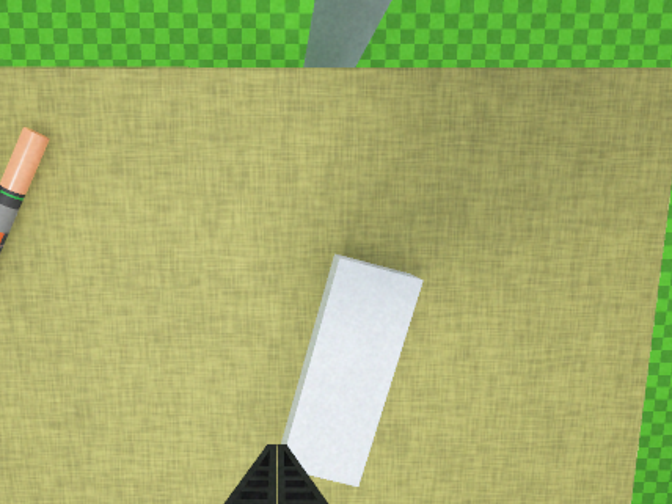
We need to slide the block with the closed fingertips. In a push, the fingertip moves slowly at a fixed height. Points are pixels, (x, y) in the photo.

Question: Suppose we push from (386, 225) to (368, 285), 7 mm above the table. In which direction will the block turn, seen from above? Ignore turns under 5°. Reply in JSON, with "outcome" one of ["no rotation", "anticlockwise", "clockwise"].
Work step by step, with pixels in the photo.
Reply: In the photo, it goes mostly down.
The center of mass is at (346, 369). Projected to the push's height, it's at (344, 365).
The push's line passes through the center of mass.
Pushing down, through the center of mass, slides it with almost no turn.
Answer: {"outcome": "no rotation"}
